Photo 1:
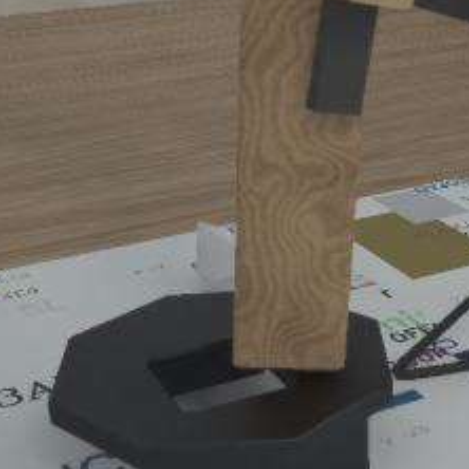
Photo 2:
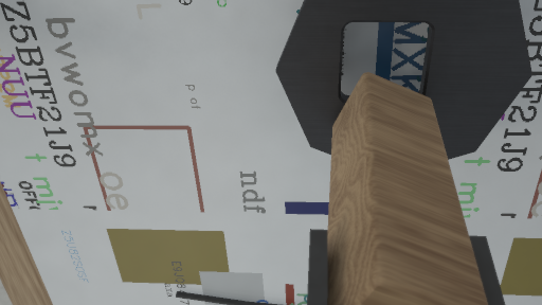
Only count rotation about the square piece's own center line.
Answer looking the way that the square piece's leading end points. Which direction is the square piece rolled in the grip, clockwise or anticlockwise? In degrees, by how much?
23° clockwise
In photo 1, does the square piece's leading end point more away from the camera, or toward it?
Away
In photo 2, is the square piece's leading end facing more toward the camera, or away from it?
Away
